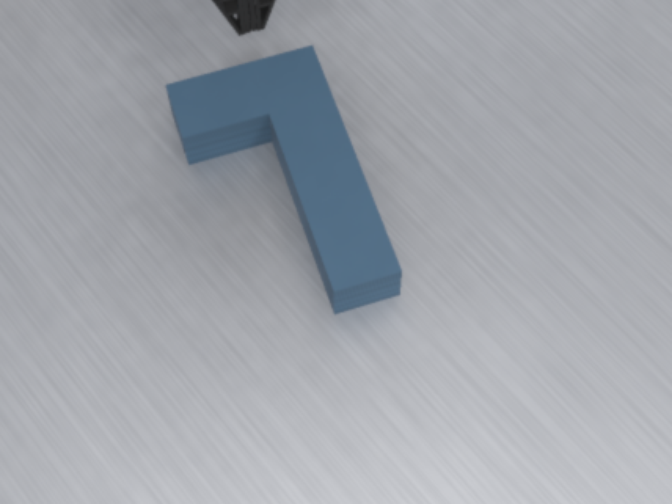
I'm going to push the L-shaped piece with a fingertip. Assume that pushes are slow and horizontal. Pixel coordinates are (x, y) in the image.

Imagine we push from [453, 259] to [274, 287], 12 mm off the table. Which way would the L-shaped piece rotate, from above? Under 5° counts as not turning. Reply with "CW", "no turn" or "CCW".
CW
